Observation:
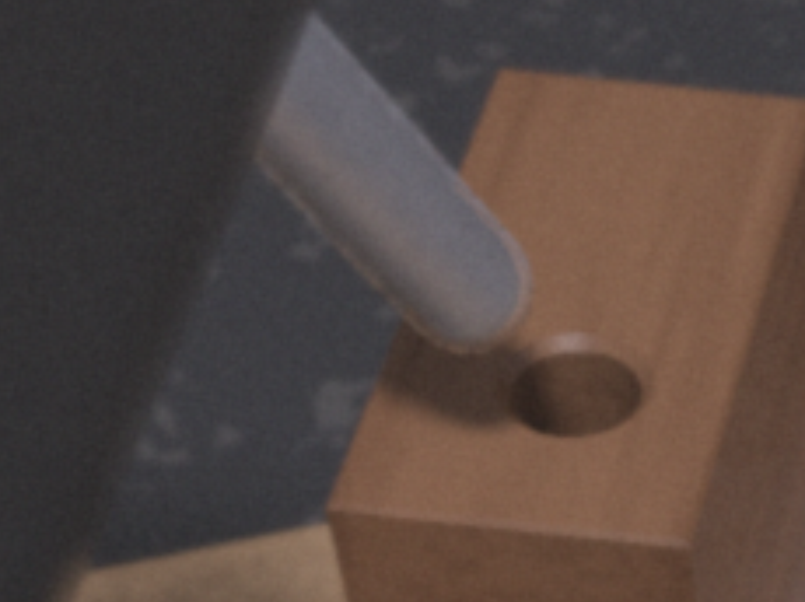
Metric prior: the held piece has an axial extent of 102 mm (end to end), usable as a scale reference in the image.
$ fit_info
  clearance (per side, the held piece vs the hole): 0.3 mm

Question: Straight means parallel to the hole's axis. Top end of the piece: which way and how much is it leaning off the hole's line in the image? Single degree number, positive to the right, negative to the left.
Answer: -28°
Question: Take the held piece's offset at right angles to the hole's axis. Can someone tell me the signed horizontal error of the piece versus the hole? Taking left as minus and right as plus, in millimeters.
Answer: -3.8 mm
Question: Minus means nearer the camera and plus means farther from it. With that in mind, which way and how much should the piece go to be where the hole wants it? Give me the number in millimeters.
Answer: +5.1 mm
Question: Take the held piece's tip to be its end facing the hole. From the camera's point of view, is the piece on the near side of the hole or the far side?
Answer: The near side.
